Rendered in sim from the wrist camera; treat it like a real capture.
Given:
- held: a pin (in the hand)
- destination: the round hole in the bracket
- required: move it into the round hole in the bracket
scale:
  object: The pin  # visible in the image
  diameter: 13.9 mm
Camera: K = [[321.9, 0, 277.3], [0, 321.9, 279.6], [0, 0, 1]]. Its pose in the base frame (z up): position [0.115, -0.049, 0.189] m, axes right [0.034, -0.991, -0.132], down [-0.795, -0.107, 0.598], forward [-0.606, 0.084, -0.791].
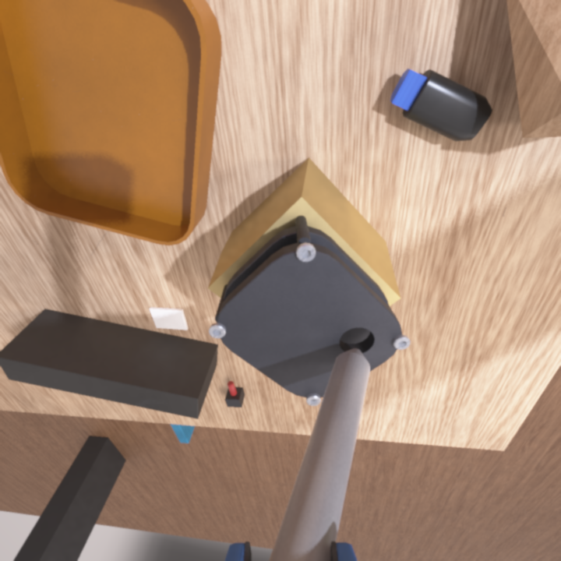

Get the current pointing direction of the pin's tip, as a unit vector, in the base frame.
[-0.08, -0.25, -0.97]
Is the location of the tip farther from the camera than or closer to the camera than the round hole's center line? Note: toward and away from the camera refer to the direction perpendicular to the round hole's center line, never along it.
Farther
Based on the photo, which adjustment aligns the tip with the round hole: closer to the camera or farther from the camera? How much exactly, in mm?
4.7 mm closer
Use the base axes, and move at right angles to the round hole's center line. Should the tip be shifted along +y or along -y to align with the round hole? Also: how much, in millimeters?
0.3 mm +y
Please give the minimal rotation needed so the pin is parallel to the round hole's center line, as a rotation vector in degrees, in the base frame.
[21, 3, -2]
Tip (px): [356, 351]
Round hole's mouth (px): [356, 341]
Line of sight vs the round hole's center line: 42°
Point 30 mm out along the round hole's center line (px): [375, 400]
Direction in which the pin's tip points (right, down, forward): [0.37, -0.48, 0.79]
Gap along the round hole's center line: 0.9 mm
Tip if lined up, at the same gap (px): [357, 342]
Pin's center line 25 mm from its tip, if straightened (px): [370, 400]
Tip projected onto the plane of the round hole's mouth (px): [355, 350]
